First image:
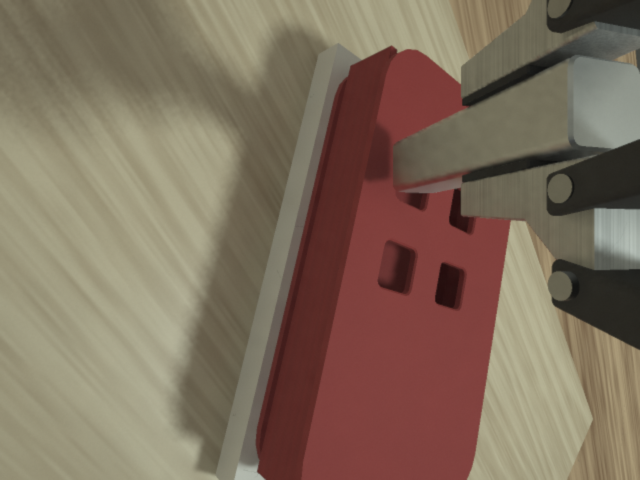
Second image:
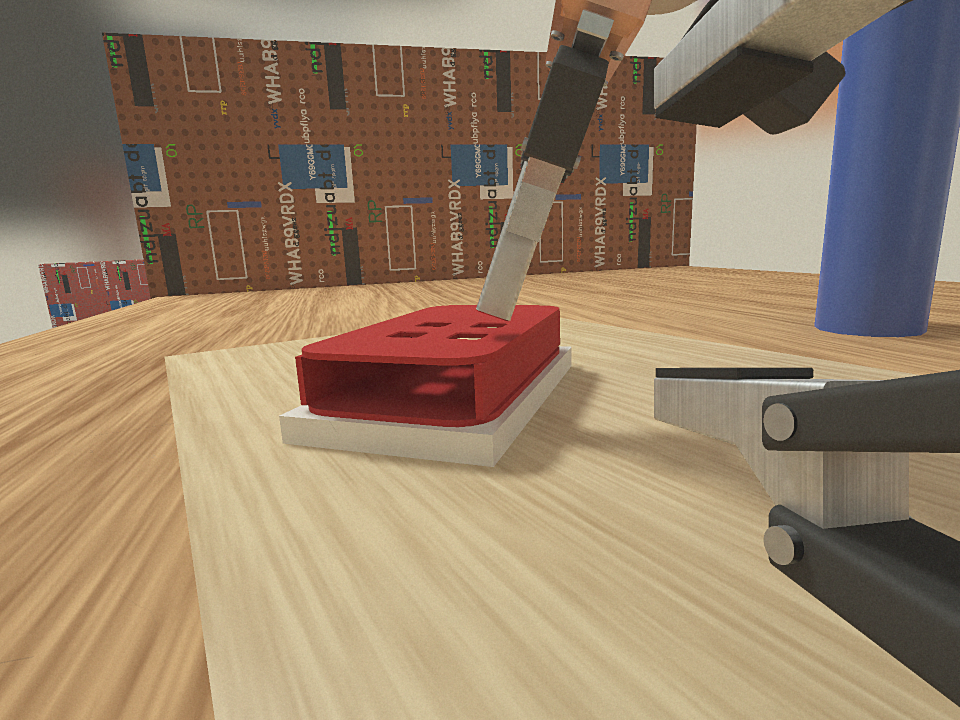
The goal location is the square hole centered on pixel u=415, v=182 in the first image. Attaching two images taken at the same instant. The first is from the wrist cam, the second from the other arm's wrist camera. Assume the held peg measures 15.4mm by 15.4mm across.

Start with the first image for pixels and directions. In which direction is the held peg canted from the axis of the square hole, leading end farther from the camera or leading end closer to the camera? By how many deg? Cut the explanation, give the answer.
farther, 20°
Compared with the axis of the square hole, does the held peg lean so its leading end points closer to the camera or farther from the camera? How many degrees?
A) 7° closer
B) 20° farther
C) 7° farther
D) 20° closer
B
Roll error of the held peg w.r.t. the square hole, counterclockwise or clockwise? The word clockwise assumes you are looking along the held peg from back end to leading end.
counterclockwise
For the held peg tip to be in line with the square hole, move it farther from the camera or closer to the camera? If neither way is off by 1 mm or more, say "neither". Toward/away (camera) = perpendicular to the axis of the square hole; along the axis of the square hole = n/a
farther
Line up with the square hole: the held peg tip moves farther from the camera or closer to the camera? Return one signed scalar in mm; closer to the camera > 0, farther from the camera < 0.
-10.9
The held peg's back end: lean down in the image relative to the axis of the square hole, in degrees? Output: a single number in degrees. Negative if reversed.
-4
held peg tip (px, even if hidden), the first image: (414, 167)
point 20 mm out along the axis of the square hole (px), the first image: (466, 176)
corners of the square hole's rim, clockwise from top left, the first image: (404, 152), (433, 169), (425, 211), (395, 197)
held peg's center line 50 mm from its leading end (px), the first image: (542, 125)
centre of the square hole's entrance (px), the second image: (468, 335)
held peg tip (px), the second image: (493, 313)
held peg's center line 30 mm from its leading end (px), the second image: (515, 247)
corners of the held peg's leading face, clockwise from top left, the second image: (478, 306), (508, 316), (508, 321), (476, 310)
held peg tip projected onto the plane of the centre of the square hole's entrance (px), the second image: (493, 335)
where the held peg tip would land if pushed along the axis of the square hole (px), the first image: (391, 171)
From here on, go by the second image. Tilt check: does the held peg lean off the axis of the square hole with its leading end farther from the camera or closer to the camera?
farther
